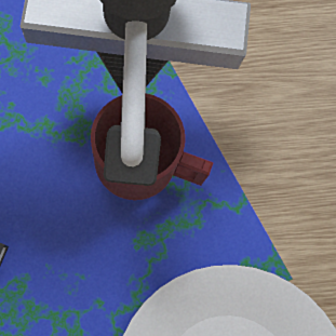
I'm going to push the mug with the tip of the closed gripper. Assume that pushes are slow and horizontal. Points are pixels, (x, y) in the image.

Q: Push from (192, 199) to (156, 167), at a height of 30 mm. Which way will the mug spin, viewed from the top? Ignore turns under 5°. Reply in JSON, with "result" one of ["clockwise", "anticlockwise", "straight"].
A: {"result": "straight"}
